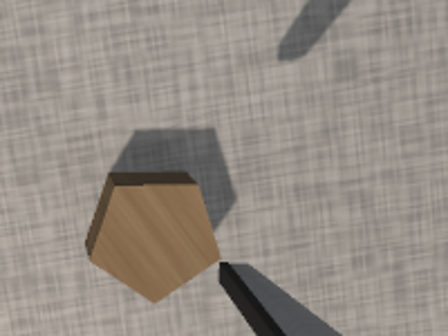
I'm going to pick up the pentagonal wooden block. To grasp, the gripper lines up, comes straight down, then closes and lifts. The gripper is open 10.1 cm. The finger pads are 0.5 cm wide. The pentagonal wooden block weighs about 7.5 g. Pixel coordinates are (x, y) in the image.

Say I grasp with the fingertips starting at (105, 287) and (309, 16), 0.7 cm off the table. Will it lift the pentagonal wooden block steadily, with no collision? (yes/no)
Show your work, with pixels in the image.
Way in: clear.
The fingers overlap it by 0.5 cm from their tips.
Width at the pads: 3.6 cm
Once gripped, the pads press on it head-on.
Weight: about 7.5 g
Center of mass: (150, 231), 0.2 cm horizontally from the middle of where it's gripped
The pads can hold that.
Answer: yes
